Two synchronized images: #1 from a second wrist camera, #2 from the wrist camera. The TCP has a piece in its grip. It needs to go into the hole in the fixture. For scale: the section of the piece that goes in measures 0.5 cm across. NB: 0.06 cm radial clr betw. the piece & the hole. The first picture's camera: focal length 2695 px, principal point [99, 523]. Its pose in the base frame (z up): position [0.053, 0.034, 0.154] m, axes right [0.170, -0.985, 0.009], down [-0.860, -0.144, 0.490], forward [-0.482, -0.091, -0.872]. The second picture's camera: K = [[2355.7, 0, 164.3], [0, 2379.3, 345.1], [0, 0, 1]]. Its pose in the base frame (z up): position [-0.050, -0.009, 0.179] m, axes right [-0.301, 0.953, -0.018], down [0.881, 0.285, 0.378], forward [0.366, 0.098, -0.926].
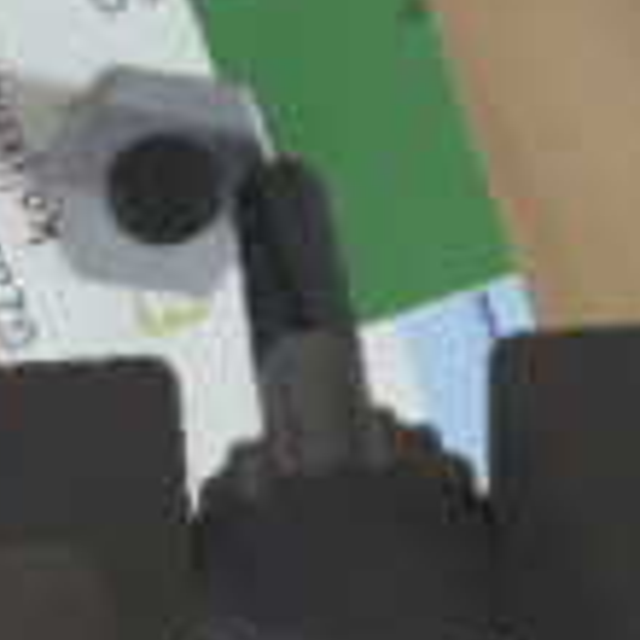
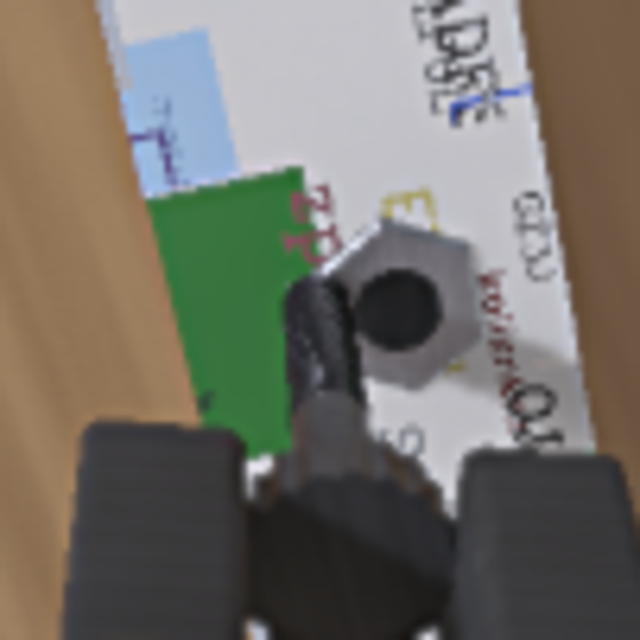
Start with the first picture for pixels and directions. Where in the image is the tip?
[279, 201]

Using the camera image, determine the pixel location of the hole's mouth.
[163, 190]

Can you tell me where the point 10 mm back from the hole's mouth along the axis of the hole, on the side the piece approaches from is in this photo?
[170, 271]

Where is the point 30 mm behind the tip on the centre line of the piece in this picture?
[329, 488]

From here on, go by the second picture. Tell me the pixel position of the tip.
[317, 305]

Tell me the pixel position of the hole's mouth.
[398, 310]

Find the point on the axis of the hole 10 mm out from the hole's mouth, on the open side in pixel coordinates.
[409, 366]

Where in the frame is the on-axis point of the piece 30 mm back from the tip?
[339, 499]

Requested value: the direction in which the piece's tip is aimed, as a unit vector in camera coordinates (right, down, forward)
[0.02, -0.38, 0.93]

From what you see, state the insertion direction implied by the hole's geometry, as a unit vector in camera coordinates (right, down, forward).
[0.02, -0.38, 0.93]

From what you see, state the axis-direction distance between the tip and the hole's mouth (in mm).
1.3 mm

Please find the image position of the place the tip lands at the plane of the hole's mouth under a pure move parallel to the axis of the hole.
[316, 298]

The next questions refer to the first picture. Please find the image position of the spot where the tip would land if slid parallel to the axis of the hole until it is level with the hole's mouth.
[278, 191]

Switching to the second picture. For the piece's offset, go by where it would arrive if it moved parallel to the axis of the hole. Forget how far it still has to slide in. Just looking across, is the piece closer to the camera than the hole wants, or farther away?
closer

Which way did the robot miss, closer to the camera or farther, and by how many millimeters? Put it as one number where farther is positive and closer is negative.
-1.8 mm

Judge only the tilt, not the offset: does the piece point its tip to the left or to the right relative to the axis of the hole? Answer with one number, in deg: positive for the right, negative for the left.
0.0

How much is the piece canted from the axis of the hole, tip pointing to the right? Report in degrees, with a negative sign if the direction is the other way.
0.0

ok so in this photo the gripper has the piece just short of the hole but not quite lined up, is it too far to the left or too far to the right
too far to the left

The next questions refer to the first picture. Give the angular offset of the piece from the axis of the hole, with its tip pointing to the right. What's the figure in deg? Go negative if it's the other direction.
0.0

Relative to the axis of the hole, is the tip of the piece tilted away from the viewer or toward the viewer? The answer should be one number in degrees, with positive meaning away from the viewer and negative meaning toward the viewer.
0.0
